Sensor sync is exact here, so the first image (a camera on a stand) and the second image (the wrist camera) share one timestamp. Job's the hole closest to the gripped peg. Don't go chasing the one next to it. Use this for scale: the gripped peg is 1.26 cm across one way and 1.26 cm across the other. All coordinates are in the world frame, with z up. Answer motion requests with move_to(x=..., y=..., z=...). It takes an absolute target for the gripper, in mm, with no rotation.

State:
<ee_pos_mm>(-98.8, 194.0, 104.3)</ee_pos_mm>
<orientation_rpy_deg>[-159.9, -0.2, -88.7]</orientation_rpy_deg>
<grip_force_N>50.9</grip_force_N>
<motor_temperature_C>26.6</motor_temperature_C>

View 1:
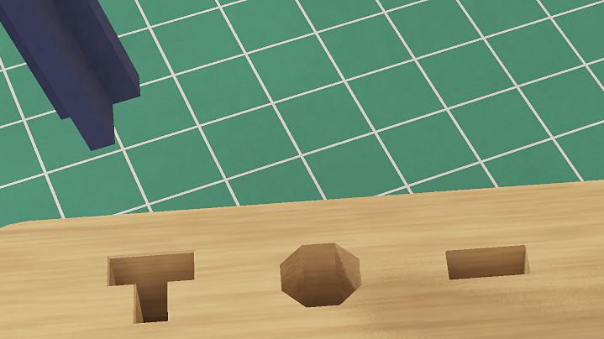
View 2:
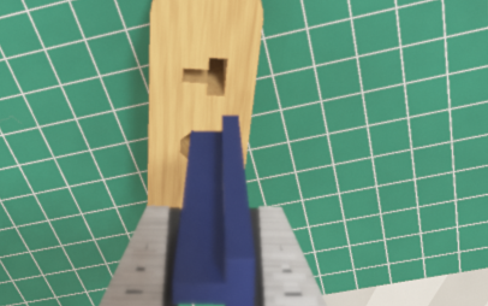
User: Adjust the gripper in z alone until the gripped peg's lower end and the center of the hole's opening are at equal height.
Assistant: move_to(x=-98.8, y=194.0, z=67.3)
